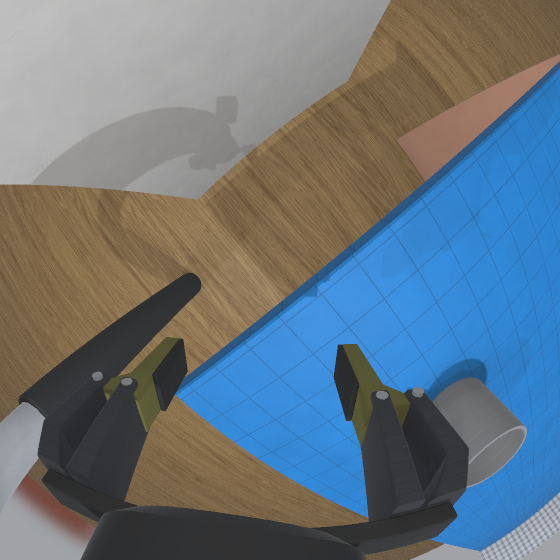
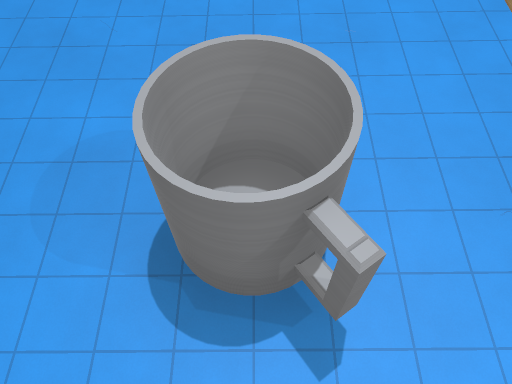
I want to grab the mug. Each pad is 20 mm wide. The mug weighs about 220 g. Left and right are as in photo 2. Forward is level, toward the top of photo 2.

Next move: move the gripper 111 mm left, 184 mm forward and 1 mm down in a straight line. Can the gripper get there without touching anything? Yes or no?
Yes
